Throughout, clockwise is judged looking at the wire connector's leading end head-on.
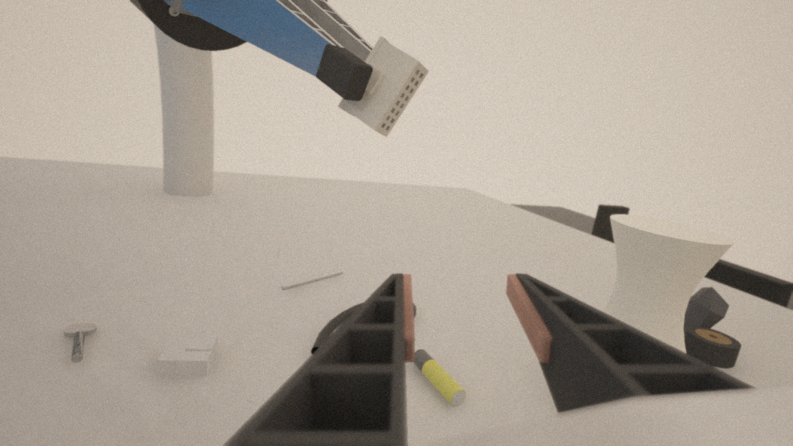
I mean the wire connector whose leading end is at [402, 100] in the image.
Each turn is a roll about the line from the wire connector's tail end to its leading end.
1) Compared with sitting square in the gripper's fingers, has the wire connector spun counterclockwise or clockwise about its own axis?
Clockwise
